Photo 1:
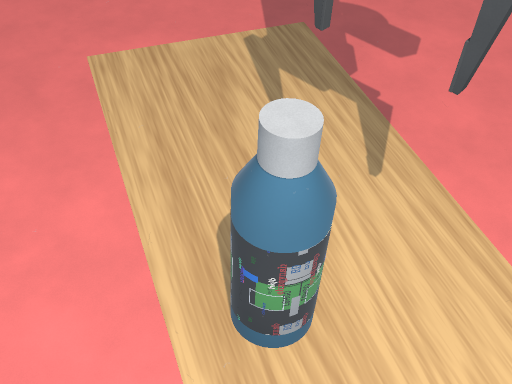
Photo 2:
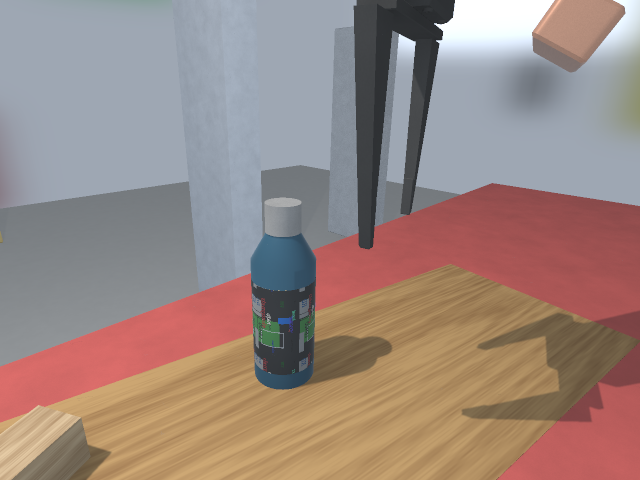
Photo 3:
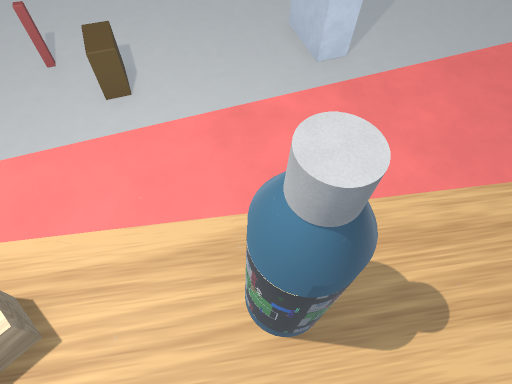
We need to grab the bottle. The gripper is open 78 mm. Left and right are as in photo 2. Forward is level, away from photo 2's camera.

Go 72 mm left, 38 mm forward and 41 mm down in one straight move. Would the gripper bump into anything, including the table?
No
